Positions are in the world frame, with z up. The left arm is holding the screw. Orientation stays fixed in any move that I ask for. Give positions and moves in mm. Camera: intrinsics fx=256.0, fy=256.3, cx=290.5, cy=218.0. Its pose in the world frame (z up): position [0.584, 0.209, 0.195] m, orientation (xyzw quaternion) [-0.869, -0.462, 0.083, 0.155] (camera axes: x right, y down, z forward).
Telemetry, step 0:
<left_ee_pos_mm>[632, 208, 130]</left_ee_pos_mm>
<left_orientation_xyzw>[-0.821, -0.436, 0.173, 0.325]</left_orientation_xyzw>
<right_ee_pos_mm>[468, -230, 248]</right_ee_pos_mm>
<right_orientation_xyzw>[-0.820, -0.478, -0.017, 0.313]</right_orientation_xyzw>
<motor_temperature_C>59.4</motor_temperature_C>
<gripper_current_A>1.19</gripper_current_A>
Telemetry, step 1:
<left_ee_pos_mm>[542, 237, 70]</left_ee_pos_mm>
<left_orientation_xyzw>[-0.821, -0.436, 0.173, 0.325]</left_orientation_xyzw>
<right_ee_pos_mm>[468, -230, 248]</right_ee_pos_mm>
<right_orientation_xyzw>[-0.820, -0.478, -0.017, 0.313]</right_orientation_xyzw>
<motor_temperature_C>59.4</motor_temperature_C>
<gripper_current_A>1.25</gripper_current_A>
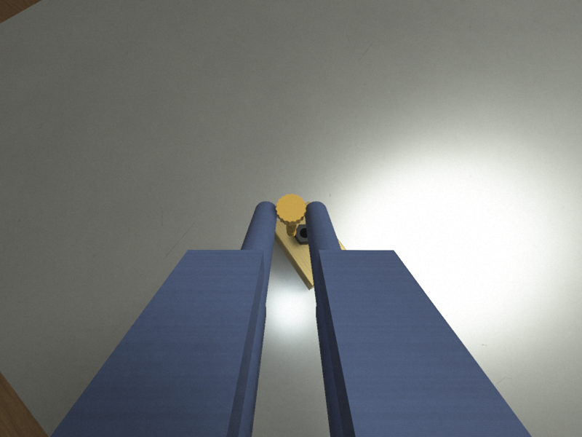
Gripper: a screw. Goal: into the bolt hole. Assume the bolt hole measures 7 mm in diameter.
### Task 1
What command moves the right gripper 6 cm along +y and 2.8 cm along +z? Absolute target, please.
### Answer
[468, -170, 276]
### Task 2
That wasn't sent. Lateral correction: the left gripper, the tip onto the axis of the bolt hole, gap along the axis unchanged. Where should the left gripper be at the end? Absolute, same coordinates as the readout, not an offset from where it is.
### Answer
[545, 246, 70]
